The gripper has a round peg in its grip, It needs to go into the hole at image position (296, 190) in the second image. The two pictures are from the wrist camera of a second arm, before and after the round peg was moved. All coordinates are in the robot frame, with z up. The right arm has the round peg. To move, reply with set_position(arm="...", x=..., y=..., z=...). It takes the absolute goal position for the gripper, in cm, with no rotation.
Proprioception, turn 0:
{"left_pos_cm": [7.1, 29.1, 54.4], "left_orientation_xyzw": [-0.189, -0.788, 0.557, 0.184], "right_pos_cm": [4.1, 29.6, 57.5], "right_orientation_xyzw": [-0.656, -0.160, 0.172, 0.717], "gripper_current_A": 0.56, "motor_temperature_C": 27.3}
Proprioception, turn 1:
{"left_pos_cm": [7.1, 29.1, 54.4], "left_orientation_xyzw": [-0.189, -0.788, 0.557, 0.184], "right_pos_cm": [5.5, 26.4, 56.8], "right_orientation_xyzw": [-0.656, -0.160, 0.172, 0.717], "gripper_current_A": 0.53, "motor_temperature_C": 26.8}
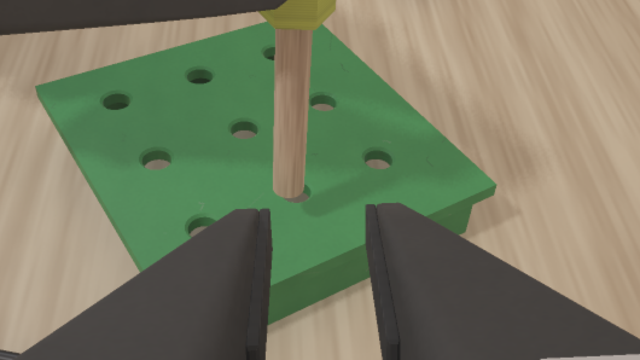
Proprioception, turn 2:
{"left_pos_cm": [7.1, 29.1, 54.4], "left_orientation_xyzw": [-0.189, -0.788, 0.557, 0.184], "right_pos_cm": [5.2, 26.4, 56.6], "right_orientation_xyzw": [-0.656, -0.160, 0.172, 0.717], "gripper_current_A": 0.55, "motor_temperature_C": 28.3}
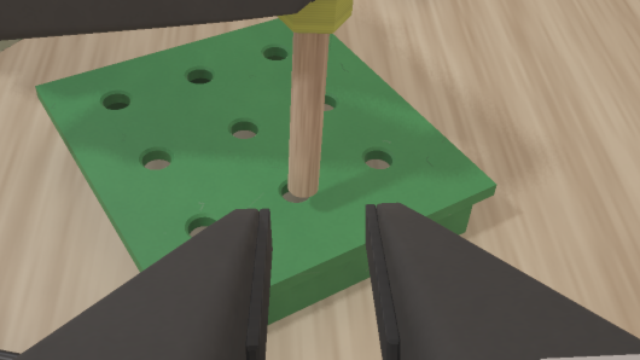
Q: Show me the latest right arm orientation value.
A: [-0.656, -0.160, 0.172, 0.717]

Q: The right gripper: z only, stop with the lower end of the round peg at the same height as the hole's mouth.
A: set_position(arm="right", x=5.2, y=26.4, z=55.9)
